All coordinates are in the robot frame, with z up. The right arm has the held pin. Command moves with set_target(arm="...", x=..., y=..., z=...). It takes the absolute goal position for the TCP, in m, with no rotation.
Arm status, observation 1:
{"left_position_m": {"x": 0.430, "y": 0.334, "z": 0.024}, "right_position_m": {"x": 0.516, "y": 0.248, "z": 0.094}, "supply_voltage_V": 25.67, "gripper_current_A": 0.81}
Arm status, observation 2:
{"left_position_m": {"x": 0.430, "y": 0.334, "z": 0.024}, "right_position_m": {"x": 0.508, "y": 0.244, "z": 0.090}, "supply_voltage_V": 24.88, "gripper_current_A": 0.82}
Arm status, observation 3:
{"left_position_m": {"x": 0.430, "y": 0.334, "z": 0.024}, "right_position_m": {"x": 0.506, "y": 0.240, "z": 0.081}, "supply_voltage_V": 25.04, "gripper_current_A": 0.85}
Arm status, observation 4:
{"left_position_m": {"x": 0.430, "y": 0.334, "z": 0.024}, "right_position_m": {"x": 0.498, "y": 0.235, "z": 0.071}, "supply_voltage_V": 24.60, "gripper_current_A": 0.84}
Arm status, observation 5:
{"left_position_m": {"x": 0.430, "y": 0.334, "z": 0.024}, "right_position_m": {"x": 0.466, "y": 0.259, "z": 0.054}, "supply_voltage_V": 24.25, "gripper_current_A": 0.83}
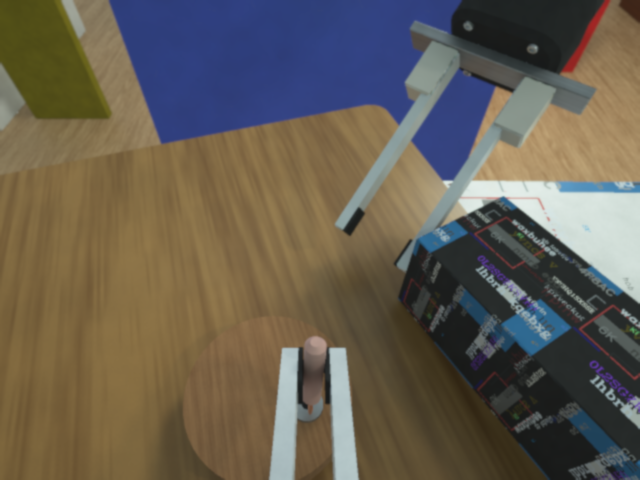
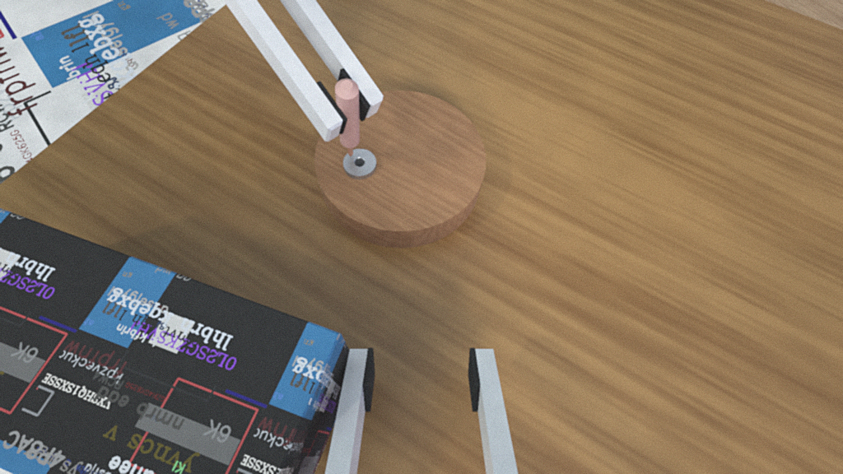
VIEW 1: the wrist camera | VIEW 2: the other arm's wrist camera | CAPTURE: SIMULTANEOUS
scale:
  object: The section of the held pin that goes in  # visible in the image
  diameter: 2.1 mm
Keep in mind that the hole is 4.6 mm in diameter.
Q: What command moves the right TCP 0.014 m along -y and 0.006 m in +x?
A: set_target(arm="right", x=0.472, y=0.245, z=0.054)
